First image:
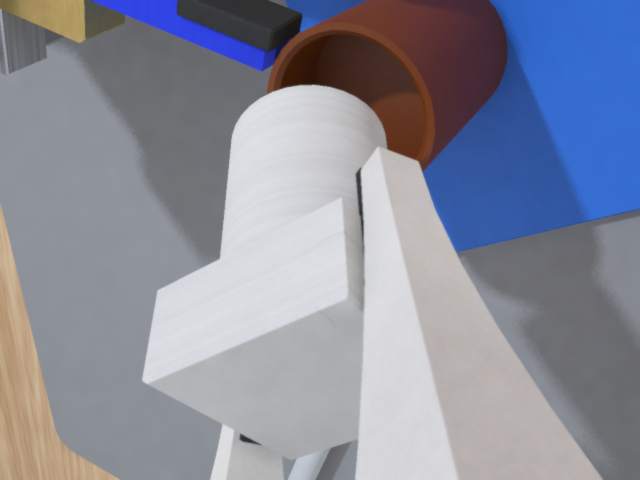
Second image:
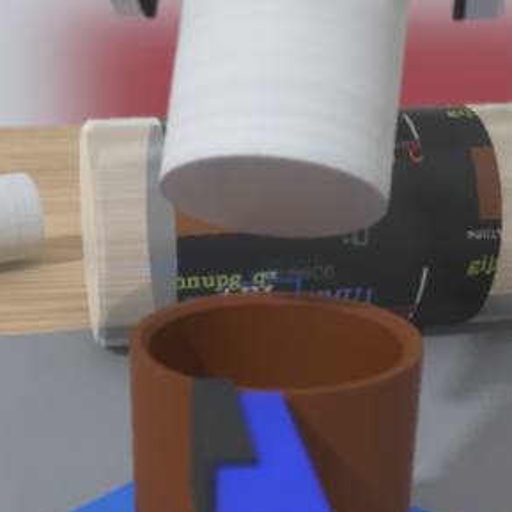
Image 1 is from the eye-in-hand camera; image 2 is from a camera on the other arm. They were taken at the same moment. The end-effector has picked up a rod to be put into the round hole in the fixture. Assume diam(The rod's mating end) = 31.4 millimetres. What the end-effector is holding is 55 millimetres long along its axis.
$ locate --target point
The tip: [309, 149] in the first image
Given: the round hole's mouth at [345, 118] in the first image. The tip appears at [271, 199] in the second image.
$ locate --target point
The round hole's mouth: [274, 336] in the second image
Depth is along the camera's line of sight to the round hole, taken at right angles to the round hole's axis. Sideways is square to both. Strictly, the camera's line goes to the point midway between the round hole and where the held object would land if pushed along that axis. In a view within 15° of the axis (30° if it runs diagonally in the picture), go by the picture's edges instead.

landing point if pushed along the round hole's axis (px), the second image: [268, 333]
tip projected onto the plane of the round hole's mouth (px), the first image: [351, 117]

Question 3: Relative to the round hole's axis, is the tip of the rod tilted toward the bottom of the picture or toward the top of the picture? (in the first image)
up
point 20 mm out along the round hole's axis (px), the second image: [278, 199]
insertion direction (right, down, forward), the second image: [0.02, 0.91, 0.42]
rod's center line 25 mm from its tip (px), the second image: [292, 31]
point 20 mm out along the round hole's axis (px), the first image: [302, 150]

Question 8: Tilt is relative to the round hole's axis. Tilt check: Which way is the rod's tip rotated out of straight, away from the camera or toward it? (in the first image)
The tip is rotated 11° away from the camera.

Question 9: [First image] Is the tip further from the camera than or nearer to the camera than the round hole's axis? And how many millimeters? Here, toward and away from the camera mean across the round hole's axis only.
nearer, 1.3 mm

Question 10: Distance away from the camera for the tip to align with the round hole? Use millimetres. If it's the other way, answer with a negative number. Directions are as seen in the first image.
1.3
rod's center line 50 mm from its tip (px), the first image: [313, 366]
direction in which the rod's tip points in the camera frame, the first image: [-0.02, -0.75, 0.66]
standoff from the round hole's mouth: 19.6 mm
